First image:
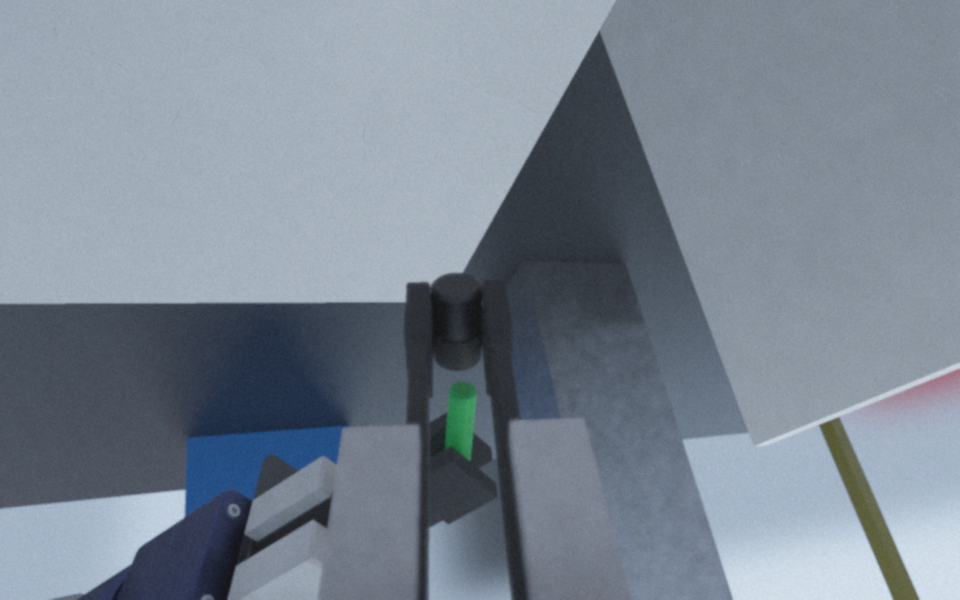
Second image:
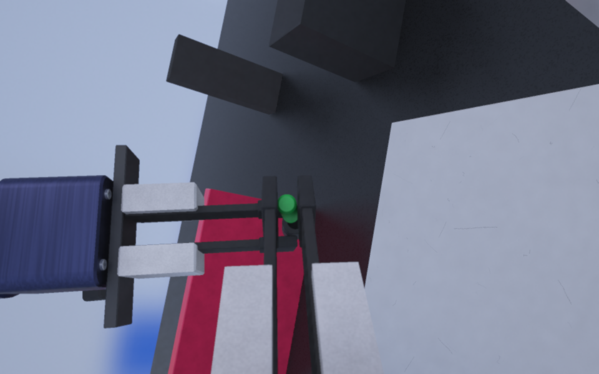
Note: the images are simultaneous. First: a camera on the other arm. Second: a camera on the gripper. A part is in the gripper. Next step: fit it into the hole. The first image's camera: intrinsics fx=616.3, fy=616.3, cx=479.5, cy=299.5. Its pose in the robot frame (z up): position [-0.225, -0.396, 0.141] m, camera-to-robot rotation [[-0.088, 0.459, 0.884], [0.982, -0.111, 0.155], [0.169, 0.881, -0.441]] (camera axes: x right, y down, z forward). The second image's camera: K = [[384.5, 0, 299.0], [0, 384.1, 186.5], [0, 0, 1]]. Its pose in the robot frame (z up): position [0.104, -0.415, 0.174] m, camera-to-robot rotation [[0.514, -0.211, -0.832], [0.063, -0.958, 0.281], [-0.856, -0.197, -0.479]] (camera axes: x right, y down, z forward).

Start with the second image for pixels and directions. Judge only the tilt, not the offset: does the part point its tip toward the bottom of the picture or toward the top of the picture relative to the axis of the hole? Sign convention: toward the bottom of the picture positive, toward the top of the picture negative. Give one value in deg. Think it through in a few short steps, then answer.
Tip at (290, 214)
30 mm back along its center line: (287, 206)
If it were straight, that would be at (292, 200)
The difference has a component of 5.8 px toward the bottom of the picture
At about 2.35 px/mm, that's 5.8 / 2.35 = 2.5 mm
Its rear end leans asin(2.5 / 30) = 5° that way, so its tip points toward the top of the picture
Answer: -5
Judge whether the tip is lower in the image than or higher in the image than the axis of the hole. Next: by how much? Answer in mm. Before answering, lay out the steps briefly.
Tip at (290, 214), hole at (295, 221)
Gap along the axis ≈ 9.8 mm
Pushed straight in, it lands at (290, 218)
Its miss has a component of 2.4 px toward the top of the picture
Scale that way ≈ 1.92 px/mm
Offset = 2.4 / 1.92 = 1.2 mm
Answer: Higher, 1.2 mm
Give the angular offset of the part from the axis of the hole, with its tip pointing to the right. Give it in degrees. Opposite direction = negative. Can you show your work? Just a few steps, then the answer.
Tip at (290, 214)
30 mm back along its center line: (287, 206)
If it were straight, that would be at (292, 200)
The difference has a component of 5.4 px to the left
At about 2.42 px/mm, that's 5.4 / 2.42 = 2.2 mm
Its rear end leans asin(2.2 / 30) = 4° that way, so its tip points to the right
Answer: 4
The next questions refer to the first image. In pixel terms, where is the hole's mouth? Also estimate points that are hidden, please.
(457, 355)
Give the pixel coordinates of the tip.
(463, 387)
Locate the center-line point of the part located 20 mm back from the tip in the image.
(458, 440)
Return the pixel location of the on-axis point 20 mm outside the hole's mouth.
(458, 407)
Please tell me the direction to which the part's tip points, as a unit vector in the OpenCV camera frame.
[0.08, -0.86, -0.50]
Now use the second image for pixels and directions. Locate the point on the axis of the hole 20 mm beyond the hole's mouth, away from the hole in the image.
(297, 213)
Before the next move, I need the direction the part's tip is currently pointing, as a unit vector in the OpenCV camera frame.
[0.02, 0.19, 0.98]
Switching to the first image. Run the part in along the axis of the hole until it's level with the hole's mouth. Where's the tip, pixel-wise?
(462, 361)
